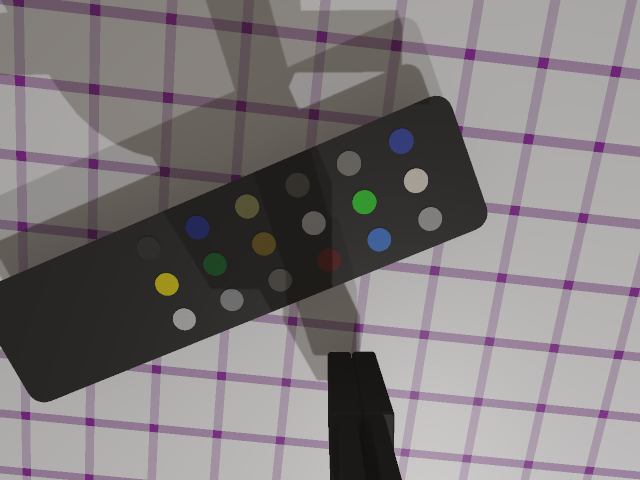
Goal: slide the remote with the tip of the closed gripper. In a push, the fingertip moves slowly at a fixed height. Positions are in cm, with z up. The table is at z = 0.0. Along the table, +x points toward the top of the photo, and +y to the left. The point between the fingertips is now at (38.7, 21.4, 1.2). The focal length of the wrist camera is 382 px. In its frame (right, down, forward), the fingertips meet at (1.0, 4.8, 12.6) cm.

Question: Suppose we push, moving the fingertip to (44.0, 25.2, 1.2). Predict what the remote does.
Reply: It slides, and turns counterclockwise by about 25° (seen from above).

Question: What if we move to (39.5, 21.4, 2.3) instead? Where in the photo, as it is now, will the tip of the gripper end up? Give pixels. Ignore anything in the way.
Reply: (354, 382)
